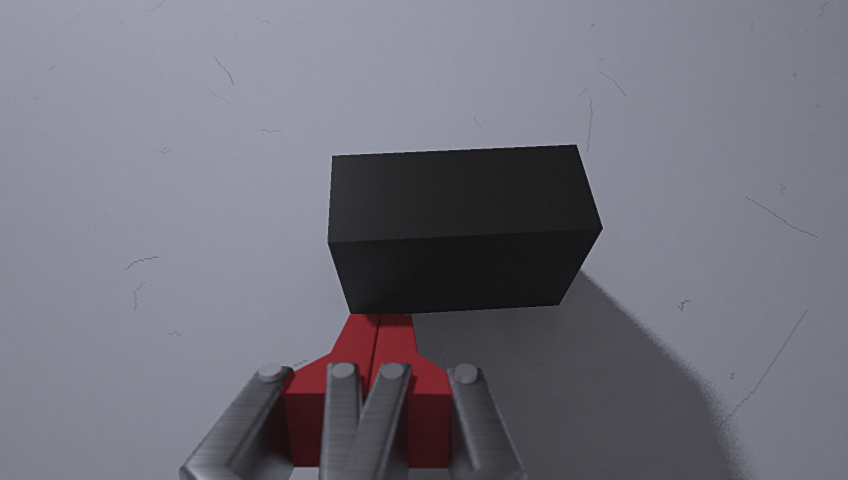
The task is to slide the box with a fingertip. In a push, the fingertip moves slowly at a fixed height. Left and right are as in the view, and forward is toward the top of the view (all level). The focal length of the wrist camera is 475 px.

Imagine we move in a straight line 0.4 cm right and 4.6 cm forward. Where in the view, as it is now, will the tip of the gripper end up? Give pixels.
(399, 209)

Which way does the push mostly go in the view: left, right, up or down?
up

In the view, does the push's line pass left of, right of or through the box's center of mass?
Left of it

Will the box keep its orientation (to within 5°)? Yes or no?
No

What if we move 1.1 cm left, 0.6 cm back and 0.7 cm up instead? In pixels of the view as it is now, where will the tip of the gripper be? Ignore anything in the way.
(334, 360)

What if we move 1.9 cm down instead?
(386, 368)

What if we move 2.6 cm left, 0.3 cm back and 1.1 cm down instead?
(292, 369)

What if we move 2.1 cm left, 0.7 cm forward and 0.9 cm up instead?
(299, 310)
